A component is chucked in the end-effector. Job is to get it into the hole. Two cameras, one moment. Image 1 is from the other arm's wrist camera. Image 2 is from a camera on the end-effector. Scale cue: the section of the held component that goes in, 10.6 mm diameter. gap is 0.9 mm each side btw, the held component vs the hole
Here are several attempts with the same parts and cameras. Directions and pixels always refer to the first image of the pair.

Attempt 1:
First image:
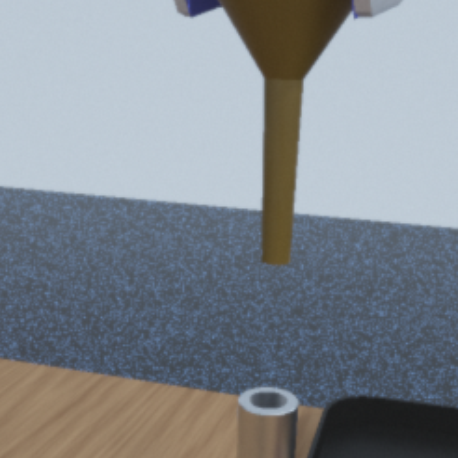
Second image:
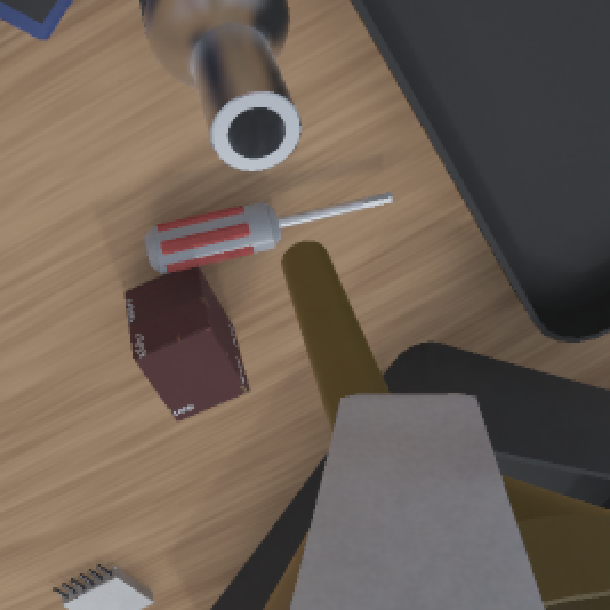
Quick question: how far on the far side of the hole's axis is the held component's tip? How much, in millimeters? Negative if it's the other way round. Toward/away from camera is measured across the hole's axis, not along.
0.3
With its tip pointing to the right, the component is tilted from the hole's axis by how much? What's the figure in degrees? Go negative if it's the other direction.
0
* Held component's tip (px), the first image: (275, 261)
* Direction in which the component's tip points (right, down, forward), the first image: [-0.03, 0.90, 0.43]
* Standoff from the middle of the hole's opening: 45.2 mm

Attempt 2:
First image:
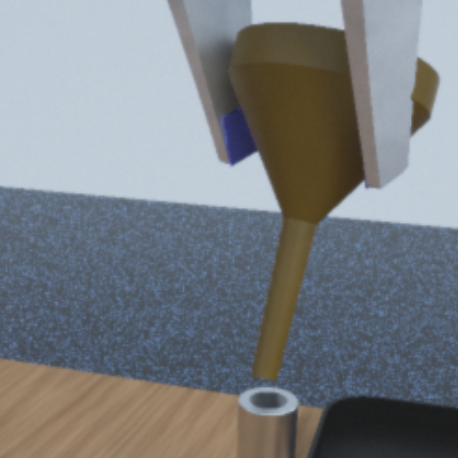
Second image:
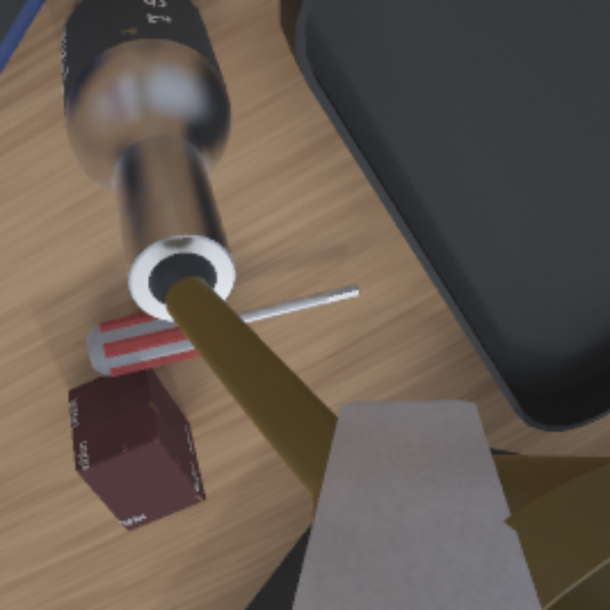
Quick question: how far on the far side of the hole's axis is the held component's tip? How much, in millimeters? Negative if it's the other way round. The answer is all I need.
1.3
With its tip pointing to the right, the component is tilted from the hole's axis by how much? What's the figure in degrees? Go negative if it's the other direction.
-11
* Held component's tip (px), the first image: (263, 376)
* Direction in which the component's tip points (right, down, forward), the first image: [-0.22, 0.96, 0.18]
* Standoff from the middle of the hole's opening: 7.6 mm

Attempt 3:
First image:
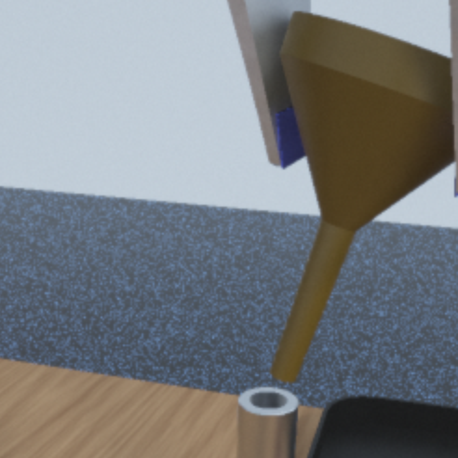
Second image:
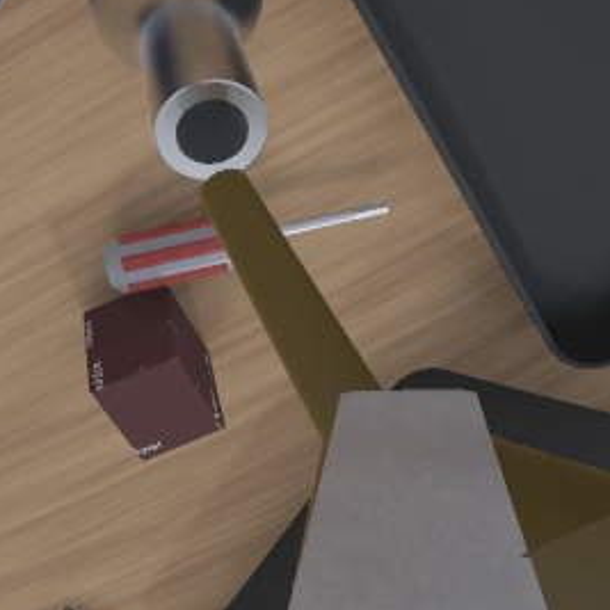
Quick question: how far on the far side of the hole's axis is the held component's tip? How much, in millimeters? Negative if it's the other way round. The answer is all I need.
-2.8
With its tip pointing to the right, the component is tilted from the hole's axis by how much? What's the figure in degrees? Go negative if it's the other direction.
-16
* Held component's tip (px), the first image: (282, 376)
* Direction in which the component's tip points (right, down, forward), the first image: [-0.31, 0.87, 0.38]
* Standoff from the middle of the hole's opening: 9.9 mm
